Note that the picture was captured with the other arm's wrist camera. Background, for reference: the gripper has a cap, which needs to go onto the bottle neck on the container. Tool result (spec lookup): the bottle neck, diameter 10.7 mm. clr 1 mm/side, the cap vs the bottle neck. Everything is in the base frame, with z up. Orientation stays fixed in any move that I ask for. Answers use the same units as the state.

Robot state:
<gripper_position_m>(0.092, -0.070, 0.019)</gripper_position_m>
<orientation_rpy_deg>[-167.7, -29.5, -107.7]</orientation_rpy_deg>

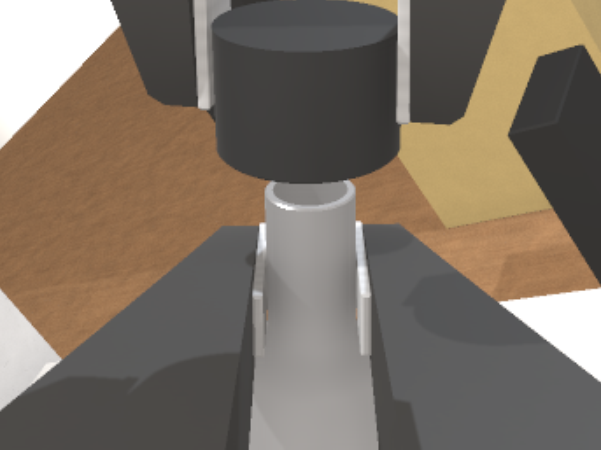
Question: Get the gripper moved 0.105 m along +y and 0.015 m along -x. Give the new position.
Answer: (0.077, 0.035, 0.019)
